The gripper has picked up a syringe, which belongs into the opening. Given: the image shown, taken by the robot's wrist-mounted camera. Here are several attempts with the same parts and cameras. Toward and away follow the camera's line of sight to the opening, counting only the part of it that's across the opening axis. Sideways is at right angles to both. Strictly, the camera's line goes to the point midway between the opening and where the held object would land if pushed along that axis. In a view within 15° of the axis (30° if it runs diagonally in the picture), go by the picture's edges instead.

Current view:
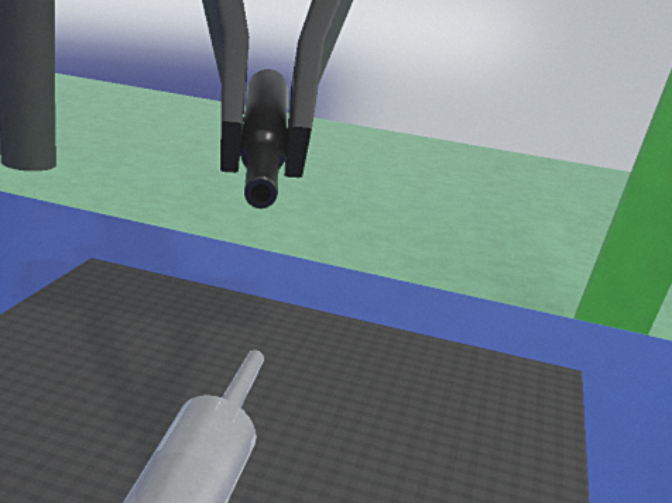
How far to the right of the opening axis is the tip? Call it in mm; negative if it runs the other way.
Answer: 1
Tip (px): [256, 357]

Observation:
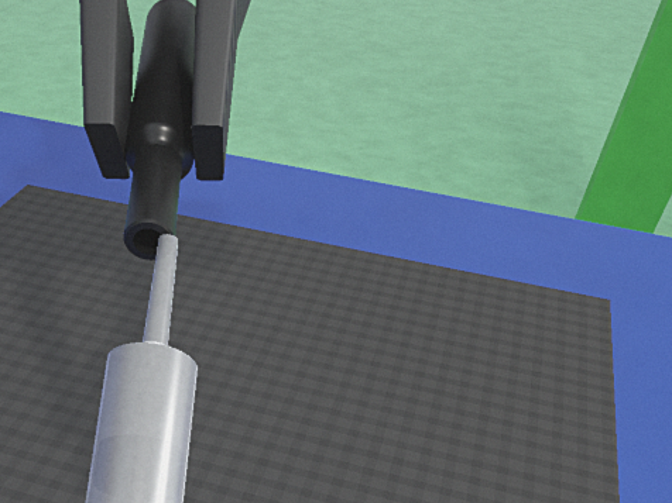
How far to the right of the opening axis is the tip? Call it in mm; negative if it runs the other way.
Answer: 3
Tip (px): [168, 240]

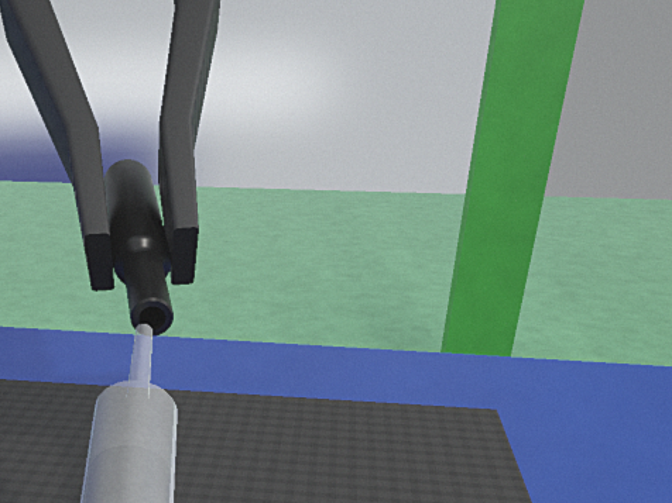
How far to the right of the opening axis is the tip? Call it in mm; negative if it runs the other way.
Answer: -2
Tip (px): [144, 330]

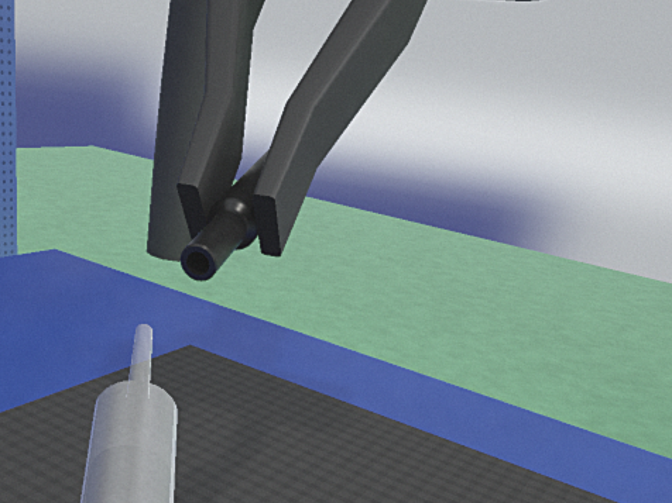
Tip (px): [144, 330]
